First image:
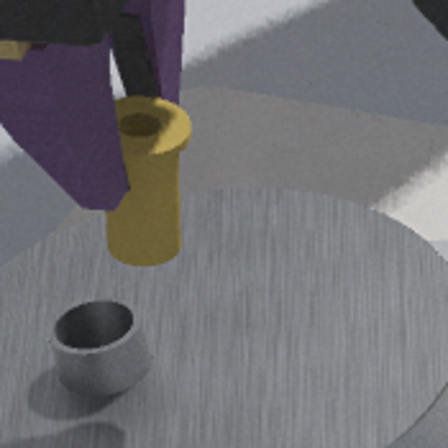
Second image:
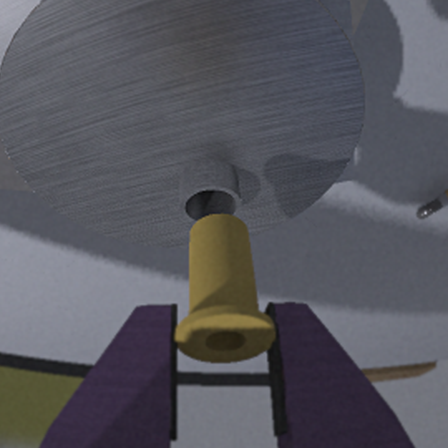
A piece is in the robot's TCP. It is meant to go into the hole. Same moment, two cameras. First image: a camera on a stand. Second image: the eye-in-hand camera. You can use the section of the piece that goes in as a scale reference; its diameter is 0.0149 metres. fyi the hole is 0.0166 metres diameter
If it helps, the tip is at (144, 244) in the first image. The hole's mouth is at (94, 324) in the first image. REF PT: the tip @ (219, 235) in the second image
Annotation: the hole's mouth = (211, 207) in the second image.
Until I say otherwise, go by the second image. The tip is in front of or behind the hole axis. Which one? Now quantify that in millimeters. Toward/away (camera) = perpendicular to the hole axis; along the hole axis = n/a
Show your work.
The second image: tip at (219, 235), hole at (211, 207)
The first image: tip at (144, 244), hole at (94, 324)
Let g be the gap along the axis, d the offset away from the second image's camera, and s the offset to the right in the second image
s ≈ 1.7 mm
In the second image it looks 7.3 mm out along the axis: 0.77 g + 0.64 d - 0.01 s = 7.3
In the first image it looks 13.9 mm across the axis (right is positive): -0.92 d - 0.39 s = 13.9
Solving: g = 22.7 mm, d = -15.8 mm
=> in front, 15.8 mm

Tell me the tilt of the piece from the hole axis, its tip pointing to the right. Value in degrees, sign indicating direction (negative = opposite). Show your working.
Tip at (219, 235)
30 mm back along its center line: (225, 341)
If it were straight, that would be at (226, 350)
The difference has a component of 1.1 px to the left
At about 4.86 px/mm, that's 1.1 / 4.86 = 0.2 mm
Its tail end leans asin(0.2 / 30) = 0° that way
=> 0

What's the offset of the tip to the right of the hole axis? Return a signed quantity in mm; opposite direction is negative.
1.7

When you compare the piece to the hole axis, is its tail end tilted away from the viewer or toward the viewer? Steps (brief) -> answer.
Tip at (219, 235)
30 mm back along its center line: (225, 341)
If it were straight, that would be at (226, 350)
The difference has a component of 7.7 px toward the viewer
At about 1.56 px/mm, that's 7.7 / 1.56 = 4.9 mm
Its tail end leans asin(4.9 / 30) = 9° that way, so its tip points away from the viewer
=> toward
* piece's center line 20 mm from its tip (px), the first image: (141, 166)
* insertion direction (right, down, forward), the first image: [0.03, 0.75, 0.66]
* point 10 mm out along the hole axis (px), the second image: (212, 232)
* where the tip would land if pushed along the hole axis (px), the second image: (214, 171)
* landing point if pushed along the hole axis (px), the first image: (165, 330)

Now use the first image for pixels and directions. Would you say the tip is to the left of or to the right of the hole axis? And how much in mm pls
right, 14.0 mm
